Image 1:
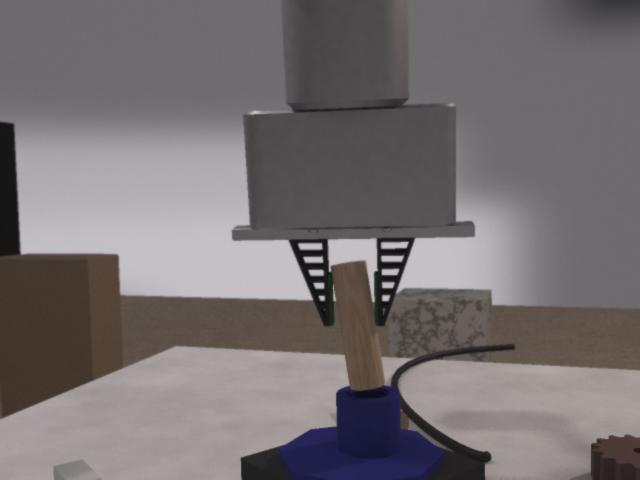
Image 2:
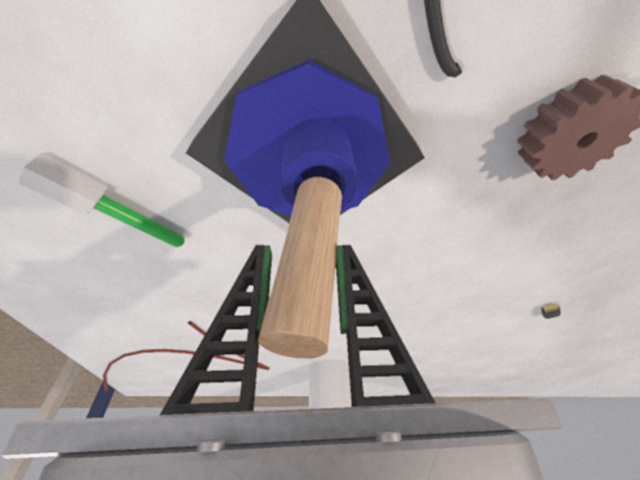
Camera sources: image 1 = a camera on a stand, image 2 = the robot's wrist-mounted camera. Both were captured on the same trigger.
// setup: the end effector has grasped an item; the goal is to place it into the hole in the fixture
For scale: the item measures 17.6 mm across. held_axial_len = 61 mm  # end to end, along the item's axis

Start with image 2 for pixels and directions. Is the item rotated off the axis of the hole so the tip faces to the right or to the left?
Right
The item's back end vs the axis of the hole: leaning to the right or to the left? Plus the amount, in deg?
Left, 8°
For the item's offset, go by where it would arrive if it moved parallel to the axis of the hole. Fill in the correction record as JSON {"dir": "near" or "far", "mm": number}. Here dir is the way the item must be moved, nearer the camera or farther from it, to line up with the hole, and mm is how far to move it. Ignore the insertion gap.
{"dir": "near", "mm": 1.2}
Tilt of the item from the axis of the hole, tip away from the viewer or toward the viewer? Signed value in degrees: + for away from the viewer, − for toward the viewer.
1
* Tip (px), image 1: [367, 385]
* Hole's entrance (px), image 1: [368, 392]
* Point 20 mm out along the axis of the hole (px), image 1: [367, 352]
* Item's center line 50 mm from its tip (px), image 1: [351, 284]
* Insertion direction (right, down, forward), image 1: [0.02, 1.00, 0.06]
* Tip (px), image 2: [319, 196]
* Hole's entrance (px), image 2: [319, 187]
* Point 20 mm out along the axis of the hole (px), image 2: [321, 222]
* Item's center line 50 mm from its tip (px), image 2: [299, 308]
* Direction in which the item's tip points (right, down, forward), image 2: [0.09, -0.75, 0.65]
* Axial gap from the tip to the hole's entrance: 4.0 mm
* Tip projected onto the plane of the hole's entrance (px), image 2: [319, 190]
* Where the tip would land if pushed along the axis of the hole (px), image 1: [367, 393]
